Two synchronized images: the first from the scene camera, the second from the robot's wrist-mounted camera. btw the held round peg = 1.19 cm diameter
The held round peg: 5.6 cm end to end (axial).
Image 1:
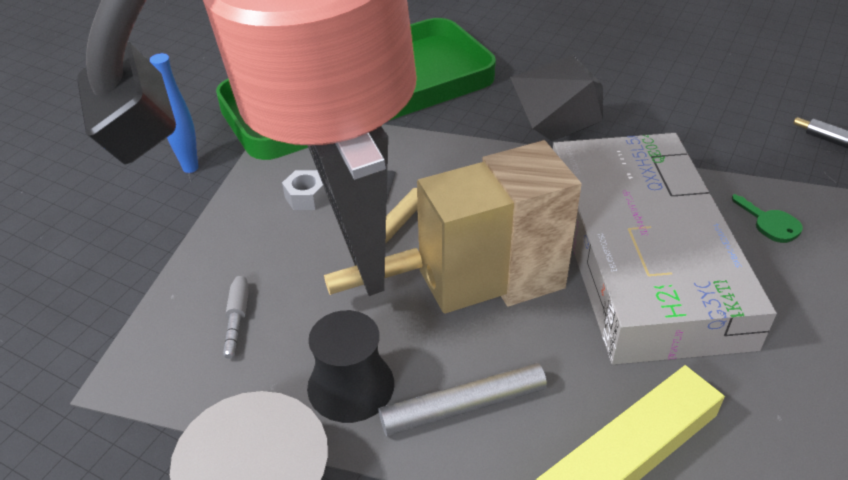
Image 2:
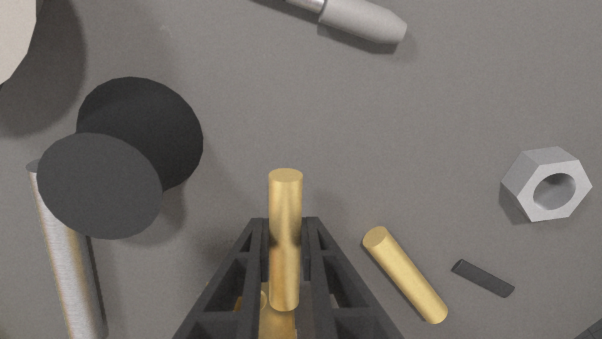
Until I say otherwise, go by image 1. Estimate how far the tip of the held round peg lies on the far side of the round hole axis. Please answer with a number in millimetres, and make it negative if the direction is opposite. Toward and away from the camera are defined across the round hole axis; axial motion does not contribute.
8.2
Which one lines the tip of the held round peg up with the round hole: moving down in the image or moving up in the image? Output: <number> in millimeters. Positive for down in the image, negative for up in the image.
12.4
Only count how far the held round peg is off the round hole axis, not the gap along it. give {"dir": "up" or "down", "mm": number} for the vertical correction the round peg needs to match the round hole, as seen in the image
{"dir": "down", "mm": 12.4}
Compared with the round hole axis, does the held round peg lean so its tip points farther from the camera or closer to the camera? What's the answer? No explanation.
Closer
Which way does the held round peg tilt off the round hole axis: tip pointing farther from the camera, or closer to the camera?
Closer
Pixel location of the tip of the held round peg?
(418, 257)
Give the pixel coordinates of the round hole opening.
(430, 276)
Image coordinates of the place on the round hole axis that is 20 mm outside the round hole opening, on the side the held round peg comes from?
(397, 286)
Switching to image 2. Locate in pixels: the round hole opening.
(248, 300)
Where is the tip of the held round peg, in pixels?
(284, 300)
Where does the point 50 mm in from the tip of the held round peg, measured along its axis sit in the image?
(285, 189)
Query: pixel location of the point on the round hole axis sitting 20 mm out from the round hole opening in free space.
(245, 260)
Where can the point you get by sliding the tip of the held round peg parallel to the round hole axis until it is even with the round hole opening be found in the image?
(284, 303)
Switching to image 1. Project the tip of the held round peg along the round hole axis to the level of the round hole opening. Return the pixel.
(420, 256)
